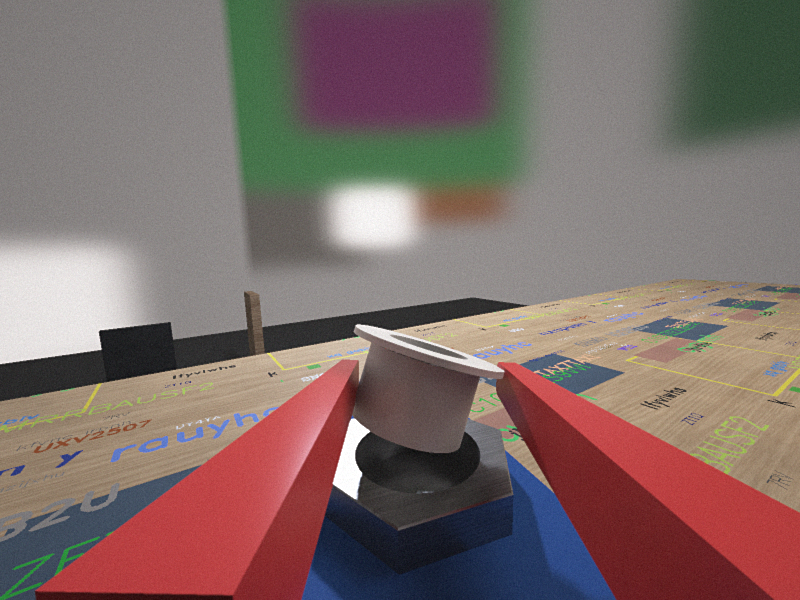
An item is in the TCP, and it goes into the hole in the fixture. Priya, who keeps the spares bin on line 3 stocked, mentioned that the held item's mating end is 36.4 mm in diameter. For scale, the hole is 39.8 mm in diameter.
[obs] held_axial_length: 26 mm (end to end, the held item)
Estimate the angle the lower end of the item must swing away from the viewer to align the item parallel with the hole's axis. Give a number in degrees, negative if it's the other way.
11

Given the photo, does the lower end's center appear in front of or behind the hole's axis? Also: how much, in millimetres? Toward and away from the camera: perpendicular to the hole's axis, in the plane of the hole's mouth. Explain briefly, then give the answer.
Lower end at (405, 424), hole at (416, 449)
Gap along the axis ≈ 7.6 mm
Pushed straight in, it lands at (406, 446)
Its miss has a component of 3.3 px away from the viewer
Scale that way ≈ 1.79 px/mm
Offset = 3.3 / 1.79 = 1.8 mm
So: behind, 1.8 mm

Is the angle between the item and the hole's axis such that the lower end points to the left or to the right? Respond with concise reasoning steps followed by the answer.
Lower end at (405, 424)
20 mm back along its center line: (423, 364)
If it were straight, that would be at (403, 365)
The difference has a component of 19.4 px to the right
At about 3.13 px/mm, that's 19.4 / 3.13 = 6.2 mm
Its top leans asin(6.2 / 20) = 18° that way, so its lower end points to the left
So: left
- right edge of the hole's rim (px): (478, 448)
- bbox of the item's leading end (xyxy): [351, 402, 459, 452]
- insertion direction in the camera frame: [0.03, 0.99, 0.15]
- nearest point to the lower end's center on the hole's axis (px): (416, 427)
